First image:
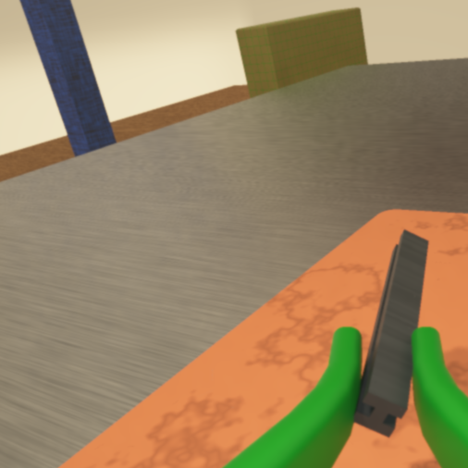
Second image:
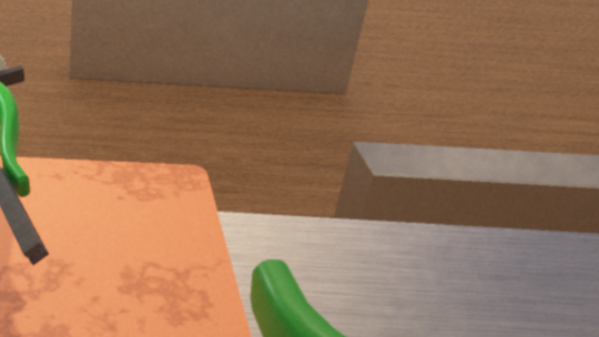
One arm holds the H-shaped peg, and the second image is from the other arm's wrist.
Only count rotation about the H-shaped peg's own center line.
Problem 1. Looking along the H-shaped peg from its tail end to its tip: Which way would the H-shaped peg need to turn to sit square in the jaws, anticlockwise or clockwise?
Anticlockwise
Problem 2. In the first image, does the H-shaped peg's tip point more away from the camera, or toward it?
Away
